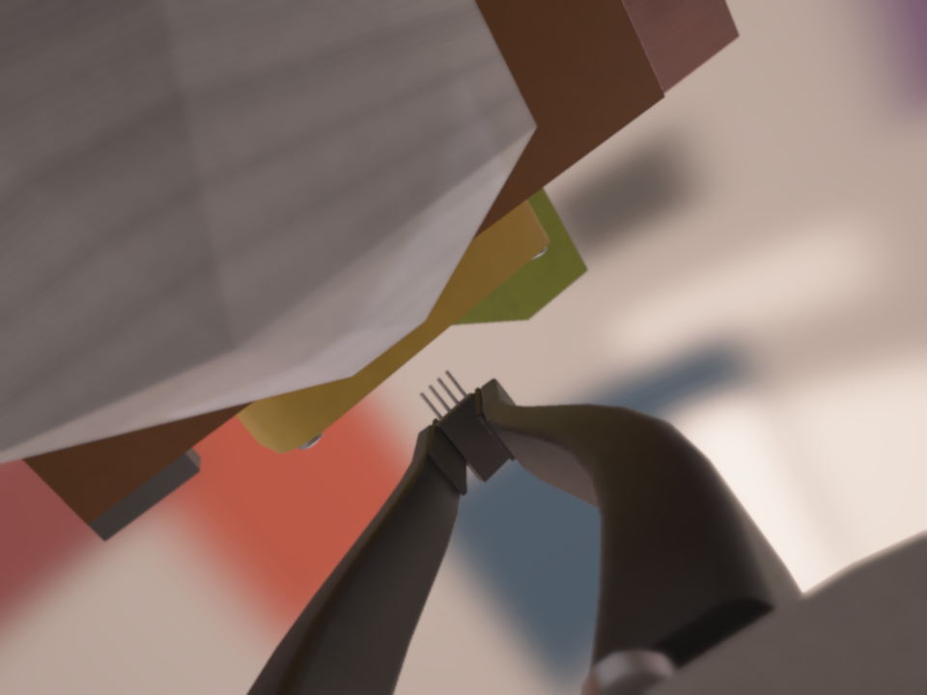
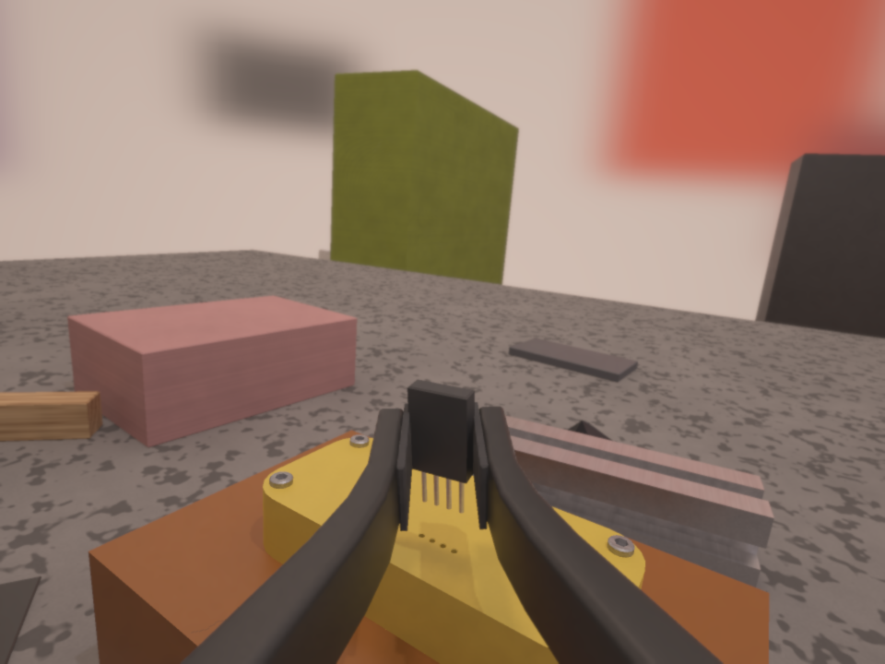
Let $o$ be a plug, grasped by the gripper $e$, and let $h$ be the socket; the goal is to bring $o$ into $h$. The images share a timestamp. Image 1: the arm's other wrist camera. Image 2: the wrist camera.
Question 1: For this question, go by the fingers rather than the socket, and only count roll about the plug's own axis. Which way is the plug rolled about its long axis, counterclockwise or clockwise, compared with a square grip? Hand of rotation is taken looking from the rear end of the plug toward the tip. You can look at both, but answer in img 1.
Clockwise
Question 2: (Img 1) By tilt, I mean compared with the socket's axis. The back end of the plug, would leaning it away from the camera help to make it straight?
Yes
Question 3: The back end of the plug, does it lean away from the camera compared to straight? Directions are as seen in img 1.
No
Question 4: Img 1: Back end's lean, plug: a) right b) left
a
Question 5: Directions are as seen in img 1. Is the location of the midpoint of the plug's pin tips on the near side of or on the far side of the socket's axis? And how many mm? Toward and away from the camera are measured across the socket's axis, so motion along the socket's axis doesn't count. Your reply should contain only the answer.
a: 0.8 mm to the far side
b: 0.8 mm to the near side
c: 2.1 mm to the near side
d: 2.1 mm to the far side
c
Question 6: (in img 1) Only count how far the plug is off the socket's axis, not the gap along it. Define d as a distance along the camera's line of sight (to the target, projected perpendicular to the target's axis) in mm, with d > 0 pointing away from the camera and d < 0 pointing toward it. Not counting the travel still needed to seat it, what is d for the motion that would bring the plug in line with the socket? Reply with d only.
2.1
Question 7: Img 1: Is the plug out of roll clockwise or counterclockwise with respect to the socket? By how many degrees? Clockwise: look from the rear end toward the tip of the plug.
Counterclockwise, 8°
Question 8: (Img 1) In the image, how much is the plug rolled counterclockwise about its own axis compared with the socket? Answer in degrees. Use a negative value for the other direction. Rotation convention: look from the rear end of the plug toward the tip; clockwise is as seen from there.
8
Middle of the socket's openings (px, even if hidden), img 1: x=411, y=343
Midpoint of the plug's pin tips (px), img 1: x=433, y=382
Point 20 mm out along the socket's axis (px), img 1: x=459, y=414
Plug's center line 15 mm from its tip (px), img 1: x=474, y=433
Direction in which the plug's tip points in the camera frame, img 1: [-0.61, -0.78, -0.15]
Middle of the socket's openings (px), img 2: x=437, y=542
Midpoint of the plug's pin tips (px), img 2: x=442, y=505
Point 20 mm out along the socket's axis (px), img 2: x=445, y=449
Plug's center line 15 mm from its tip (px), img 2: x=441, y=436
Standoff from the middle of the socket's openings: 9.6 mm
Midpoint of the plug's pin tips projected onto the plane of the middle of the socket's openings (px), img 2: x=438, y=550
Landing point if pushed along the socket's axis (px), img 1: x=409, y=347
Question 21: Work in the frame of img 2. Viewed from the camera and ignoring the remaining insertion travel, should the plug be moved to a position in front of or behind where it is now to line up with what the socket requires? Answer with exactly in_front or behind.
behind
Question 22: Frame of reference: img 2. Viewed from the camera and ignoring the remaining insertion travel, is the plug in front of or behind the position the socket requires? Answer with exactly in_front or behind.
in_front
